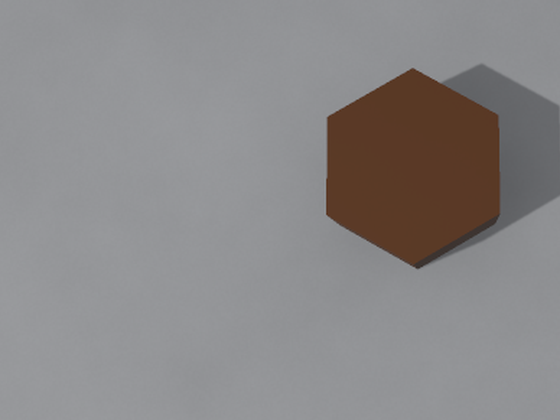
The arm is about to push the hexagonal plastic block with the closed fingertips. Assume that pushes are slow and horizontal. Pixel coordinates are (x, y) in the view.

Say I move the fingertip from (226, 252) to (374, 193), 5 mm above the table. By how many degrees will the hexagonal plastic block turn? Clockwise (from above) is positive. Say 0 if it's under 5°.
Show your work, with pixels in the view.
In the view, it goes mostly right.
The center of mass is at (415, 173). Projected to the push's height, it's at (416, 177).
The push's line passes through the center of mass.
Pushing right, through the center of mass, slides it with almost no turn.
Answer: 0
